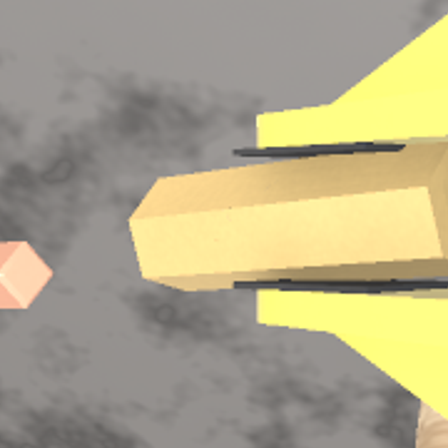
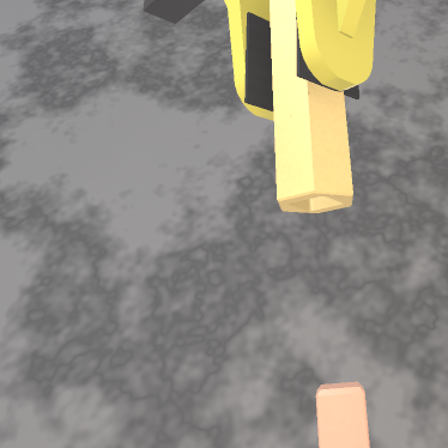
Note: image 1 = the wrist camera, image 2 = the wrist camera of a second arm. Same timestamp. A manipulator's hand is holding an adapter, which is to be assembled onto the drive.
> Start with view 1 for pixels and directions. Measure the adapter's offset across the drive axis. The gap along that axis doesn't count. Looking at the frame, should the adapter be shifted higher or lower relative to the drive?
Lower
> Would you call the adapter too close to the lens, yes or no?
No
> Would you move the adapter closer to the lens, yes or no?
Yes
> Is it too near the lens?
No
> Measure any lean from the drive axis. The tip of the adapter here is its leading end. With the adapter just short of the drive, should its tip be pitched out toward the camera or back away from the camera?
Back away from the camera
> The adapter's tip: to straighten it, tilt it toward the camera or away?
Away, by 2°.
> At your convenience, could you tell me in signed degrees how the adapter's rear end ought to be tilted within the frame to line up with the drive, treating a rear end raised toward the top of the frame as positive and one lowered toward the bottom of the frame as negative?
-2°
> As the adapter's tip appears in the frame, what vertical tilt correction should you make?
Tip tilted up
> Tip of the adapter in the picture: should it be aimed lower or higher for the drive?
higher
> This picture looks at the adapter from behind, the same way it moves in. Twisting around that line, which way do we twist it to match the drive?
Counterclockwise.
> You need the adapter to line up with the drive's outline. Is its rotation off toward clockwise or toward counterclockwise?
It's off toward clockwise.
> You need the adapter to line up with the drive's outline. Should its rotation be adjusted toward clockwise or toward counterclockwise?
It should be adjusted toward counterclockwise.
